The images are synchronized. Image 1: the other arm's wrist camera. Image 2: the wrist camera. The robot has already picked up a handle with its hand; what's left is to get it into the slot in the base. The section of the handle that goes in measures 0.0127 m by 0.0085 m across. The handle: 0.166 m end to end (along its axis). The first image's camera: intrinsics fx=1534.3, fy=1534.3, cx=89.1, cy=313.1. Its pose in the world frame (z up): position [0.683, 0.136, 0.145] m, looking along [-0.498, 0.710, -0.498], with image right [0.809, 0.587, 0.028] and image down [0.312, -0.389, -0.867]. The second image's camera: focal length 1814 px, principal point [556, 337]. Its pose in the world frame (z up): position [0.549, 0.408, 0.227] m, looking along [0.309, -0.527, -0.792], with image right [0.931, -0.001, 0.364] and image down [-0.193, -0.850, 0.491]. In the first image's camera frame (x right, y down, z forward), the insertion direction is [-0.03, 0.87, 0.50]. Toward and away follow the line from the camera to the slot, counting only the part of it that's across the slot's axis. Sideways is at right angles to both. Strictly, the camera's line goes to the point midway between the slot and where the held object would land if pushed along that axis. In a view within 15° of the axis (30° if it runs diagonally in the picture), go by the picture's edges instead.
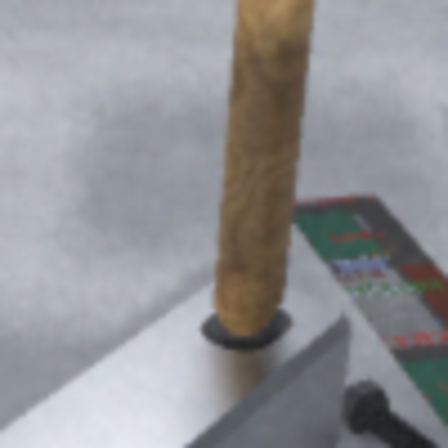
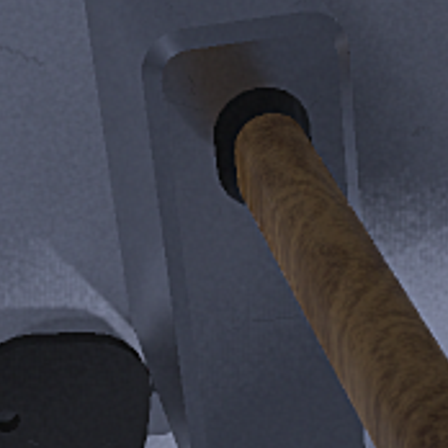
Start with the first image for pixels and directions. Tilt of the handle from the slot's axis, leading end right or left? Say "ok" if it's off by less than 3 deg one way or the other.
ok
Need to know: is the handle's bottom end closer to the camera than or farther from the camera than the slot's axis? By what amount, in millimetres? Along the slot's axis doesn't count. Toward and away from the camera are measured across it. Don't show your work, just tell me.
0.0 mm
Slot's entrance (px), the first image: [246, 325]
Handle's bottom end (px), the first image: [246, 324]
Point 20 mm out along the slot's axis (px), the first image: [257, 204]
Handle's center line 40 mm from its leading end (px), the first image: [269, 71]
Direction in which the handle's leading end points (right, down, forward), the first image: [-0.03, 0.87, 0.50]
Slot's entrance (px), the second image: [263, 148]
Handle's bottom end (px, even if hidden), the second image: [264, 148]
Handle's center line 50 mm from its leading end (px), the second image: [384, 355]
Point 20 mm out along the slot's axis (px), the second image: [306, 221]
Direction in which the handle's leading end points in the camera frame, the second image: [-0.36, -0.49, 0.79]
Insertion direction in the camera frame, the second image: [-0.36, -0.49, 0.79]
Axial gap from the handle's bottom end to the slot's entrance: 0.1 mm
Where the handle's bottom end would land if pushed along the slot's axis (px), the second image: [263, 148]
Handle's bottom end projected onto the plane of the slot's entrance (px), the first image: [246, 325]
